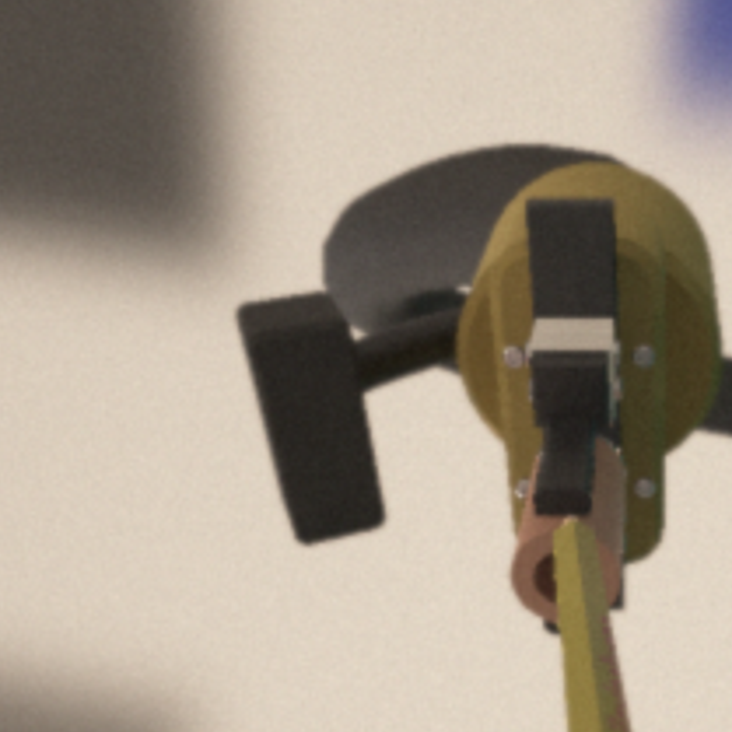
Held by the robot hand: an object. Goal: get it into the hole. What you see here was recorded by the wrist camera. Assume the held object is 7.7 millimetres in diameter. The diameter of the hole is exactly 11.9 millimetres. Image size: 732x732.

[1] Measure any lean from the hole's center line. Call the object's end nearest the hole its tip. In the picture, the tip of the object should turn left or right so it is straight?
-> right
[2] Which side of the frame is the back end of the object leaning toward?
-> Right
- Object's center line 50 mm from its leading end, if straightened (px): [544, 691]
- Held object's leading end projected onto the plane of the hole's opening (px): [571, 512]
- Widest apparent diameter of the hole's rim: 65 px
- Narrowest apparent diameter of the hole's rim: 55 px
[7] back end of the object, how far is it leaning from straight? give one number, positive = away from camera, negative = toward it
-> -11°
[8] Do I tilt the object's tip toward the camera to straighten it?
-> Yes.
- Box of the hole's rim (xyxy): [533, 550, 597, 605]
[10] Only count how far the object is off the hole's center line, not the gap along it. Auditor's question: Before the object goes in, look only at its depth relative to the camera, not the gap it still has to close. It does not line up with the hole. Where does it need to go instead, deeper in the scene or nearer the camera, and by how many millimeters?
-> Deeper in the scene, 13.6 mm
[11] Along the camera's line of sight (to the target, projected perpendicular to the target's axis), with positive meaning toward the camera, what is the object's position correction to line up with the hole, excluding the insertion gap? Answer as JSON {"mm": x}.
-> {"mm": -13.6}
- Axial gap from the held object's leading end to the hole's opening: 1.2 mm
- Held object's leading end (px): [570, 516]
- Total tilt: 12°
